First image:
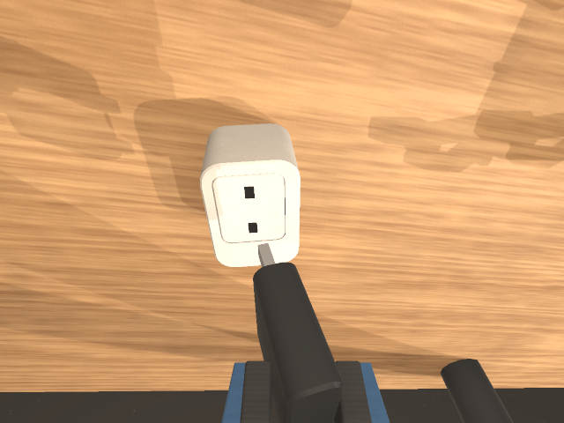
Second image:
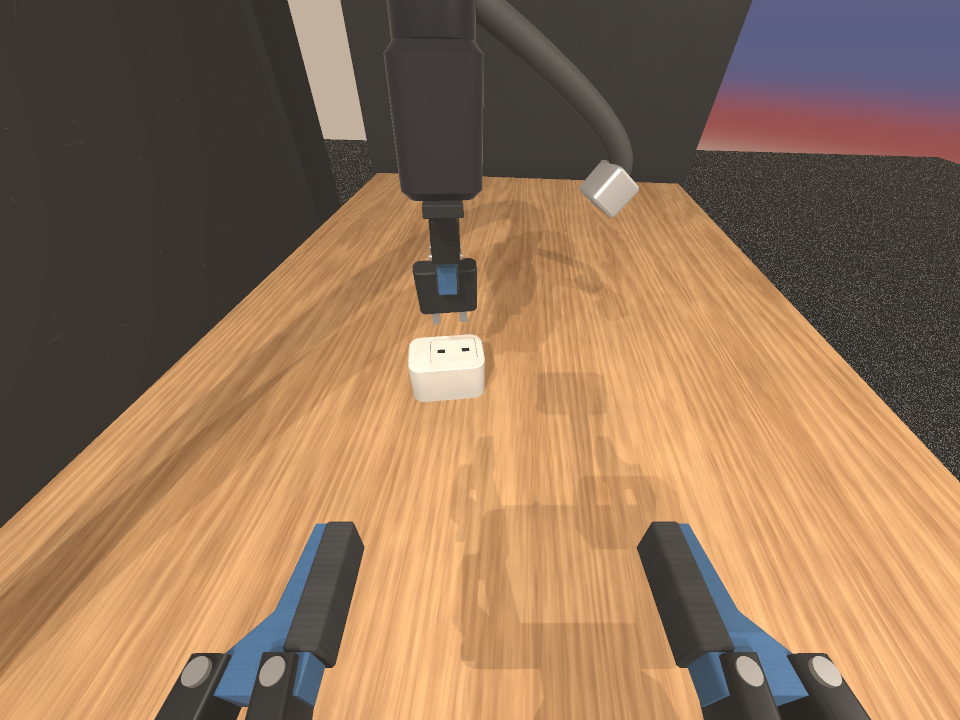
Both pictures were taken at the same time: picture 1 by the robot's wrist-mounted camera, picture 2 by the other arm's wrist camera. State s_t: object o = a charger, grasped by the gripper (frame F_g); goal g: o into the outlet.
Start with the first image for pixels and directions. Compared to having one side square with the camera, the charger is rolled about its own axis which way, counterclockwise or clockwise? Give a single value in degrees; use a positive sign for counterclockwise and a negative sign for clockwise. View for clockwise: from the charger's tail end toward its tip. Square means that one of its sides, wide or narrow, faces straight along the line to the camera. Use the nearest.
-9
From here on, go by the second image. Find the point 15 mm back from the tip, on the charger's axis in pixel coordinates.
(448, 308)
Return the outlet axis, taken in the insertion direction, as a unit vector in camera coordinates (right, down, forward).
[0.00, 0.73, 0.69]
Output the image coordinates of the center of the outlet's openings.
(453, 350)
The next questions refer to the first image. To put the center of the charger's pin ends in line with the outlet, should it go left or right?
Left
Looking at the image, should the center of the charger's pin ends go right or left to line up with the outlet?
Left
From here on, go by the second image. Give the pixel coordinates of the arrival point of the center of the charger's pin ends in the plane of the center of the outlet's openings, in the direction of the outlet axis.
(452, 353)
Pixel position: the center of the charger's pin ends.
(450, 321)
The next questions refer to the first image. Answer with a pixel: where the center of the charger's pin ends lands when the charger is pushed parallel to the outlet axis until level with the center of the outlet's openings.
(260, 212)
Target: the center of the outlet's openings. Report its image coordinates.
(251, 210)
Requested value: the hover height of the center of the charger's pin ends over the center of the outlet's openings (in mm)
36
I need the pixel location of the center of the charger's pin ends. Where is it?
(263, 267)
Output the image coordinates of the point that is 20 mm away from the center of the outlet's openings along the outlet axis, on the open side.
(252, 239)
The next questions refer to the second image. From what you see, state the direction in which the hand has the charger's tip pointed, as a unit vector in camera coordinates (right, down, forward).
[0.00, 0.59, 0.81]
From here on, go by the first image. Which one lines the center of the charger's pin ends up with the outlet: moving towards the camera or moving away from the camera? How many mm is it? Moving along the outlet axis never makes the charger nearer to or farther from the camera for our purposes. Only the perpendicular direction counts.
1 mm towards
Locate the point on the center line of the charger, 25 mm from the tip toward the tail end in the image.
(280, 320)
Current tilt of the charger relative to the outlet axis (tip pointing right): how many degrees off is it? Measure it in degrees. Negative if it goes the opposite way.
-11
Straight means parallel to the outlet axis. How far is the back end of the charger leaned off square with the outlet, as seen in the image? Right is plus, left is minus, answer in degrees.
11°
